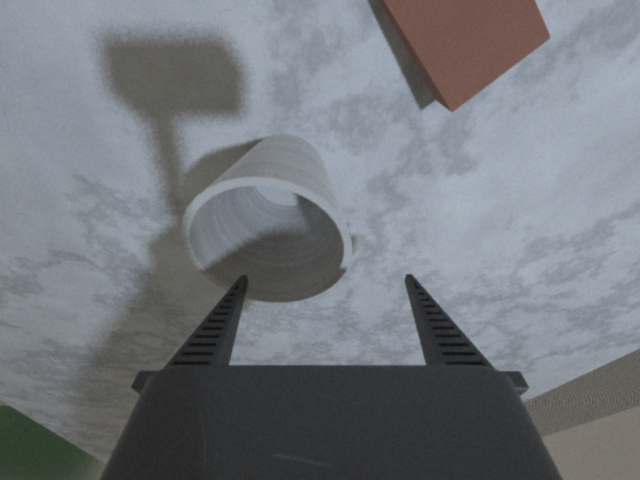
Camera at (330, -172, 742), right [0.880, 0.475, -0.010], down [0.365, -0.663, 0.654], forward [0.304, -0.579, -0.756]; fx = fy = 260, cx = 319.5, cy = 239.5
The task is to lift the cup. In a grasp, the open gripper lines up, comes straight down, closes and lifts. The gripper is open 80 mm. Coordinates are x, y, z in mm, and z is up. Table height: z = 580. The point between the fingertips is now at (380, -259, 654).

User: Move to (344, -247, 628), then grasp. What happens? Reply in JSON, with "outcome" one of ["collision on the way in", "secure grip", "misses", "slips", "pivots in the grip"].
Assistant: {"outcome": "secure grip"}
